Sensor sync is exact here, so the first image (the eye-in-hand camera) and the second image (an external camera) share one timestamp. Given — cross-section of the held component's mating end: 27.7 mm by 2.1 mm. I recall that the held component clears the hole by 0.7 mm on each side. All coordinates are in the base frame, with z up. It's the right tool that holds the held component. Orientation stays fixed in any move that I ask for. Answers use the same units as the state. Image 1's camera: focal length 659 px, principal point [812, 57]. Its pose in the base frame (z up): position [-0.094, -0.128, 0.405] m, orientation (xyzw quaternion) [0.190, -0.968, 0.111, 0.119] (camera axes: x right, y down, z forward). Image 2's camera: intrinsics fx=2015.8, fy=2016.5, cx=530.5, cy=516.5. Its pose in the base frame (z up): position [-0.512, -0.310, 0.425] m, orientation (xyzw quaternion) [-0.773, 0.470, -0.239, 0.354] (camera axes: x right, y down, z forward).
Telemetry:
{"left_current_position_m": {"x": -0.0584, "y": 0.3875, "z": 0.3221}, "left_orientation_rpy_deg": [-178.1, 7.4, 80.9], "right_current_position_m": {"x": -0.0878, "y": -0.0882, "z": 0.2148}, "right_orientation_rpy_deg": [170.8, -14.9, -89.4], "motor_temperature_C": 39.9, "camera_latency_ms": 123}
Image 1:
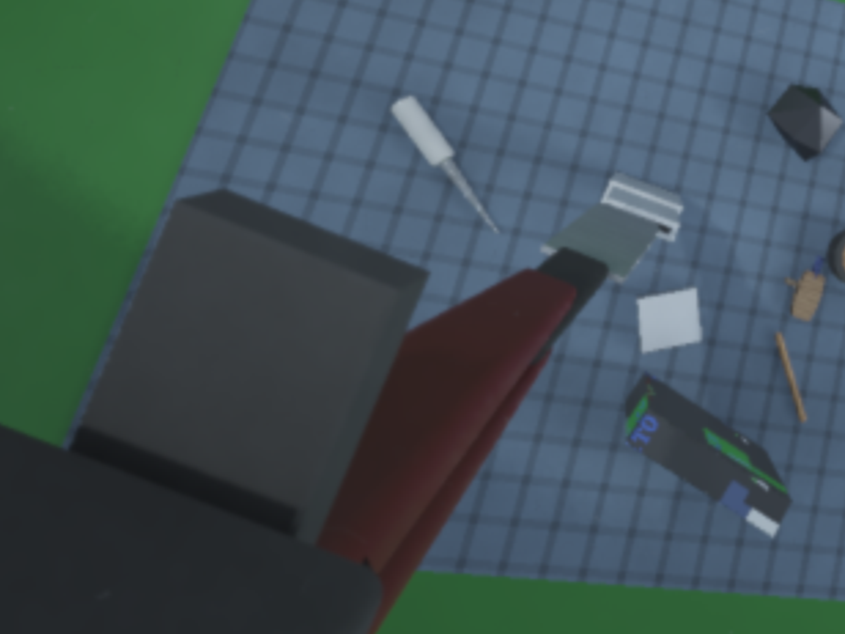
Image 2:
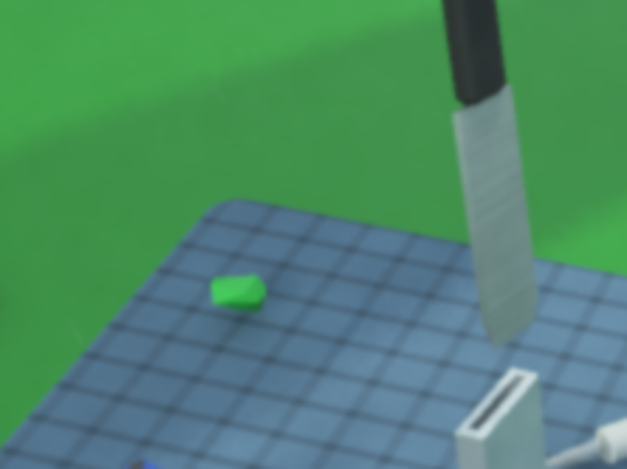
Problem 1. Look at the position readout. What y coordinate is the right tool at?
-0.0882 m
